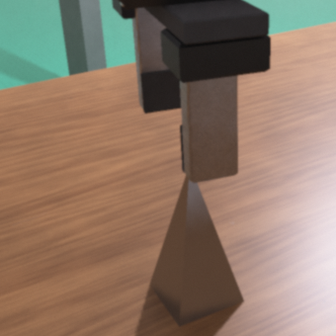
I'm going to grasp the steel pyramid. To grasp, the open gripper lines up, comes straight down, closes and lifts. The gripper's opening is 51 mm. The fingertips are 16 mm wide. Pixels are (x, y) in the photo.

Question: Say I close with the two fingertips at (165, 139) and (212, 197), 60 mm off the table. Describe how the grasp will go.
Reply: The fingers miss it, and close on air.
